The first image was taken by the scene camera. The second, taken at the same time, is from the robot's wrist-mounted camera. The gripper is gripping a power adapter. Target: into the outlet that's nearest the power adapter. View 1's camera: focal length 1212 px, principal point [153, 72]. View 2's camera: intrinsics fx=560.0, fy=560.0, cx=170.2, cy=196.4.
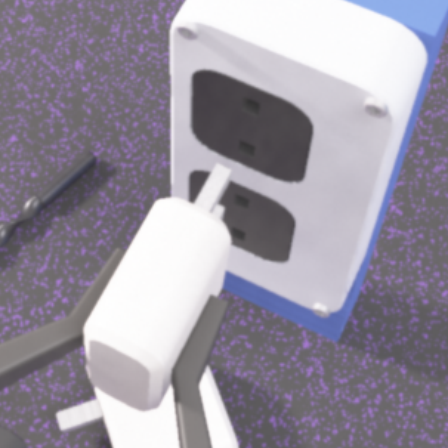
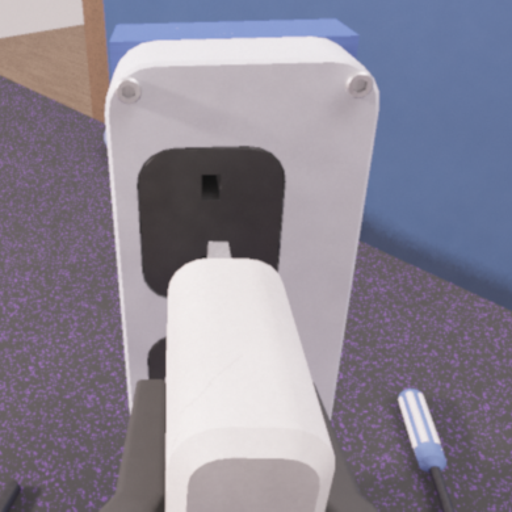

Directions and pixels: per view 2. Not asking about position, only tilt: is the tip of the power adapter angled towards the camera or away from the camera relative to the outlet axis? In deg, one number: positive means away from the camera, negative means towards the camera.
0.3
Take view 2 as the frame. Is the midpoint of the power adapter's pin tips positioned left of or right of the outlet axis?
left
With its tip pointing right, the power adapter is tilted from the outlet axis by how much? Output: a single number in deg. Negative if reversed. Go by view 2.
0.1
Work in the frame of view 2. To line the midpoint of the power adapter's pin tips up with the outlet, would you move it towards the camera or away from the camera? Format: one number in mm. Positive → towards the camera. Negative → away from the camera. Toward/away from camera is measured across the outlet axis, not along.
7
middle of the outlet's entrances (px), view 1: [248, 128]
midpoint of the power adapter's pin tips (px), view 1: [220, 190]
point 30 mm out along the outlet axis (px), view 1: [197, 223]
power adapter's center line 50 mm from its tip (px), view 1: [129, 357]
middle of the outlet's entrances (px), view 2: [210, 229]
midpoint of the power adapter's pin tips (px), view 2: [214, 295]
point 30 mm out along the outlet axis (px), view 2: [221, 311]
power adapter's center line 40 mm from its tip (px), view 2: [232, 455]
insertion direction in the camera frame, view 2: [0.00, -0.47, 0.88]
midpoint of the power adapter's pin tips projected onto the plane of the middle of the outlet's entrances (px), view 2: [209, 255]
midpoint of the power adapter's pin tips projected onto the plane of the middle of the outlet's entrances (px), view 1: [246, 142]
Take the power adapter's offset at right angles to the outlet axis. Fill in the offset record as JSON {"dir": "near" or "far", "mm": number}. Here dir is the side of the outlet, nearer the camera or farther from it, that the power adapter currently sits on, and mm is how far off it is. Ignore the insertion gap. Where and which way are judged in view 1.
{"dir": "far", "mm": 7}
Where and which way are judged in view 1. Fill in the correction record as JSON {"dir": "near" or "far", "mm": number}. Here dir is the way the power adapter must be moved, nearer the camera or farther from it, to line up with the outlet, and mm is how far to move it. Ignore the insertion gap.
{"dir": "near", "mm": 7}
